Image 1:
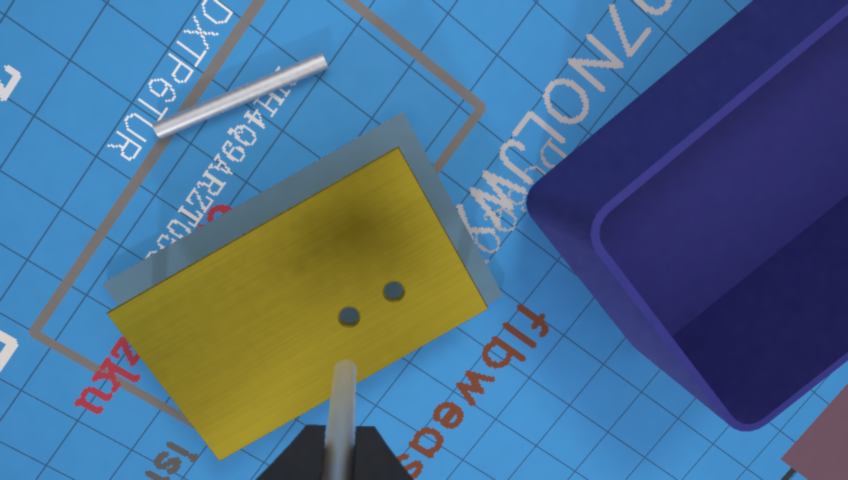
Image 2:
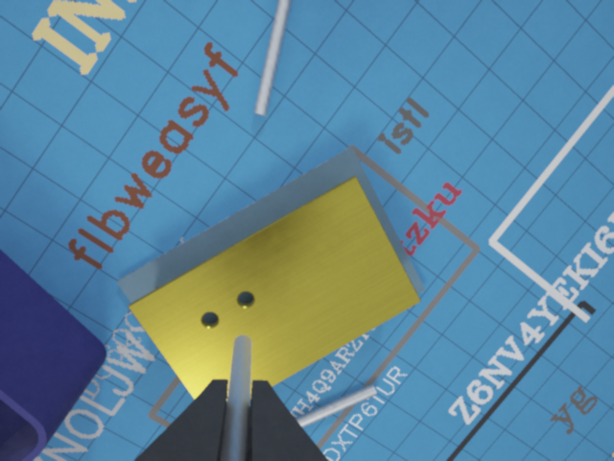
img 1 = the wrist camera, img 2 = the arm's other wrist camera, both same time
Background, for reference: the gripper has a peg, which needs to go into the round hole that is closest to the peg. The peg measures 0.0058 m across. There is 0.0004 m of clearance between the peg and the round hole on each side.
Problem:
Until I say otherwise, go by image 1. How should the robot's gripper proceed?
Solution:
It's lined up and straight, so guide it straight in.
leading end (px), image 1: [345, 369]
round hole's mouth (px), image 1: [349, 317]
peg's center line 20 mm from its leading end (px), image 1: [342, 409]
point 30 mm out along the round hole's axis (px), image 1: [346, 354]
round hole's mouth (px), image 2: [245, 299]
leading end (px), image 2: [242, 343]
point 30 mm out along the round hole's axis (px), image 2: [243, 330]
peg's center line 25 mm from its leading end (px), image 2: [239, 384]
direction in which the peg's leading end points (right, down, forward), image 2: [-0.11, -0.19, 0.97]
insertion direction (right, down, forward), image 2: [-0.11, -0.20, 0.97]
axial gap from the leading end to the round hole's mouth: 39.8 mm
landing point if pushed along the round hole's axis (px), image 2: [245, 299]
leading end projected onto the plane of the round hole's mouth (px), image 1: [349, 316]
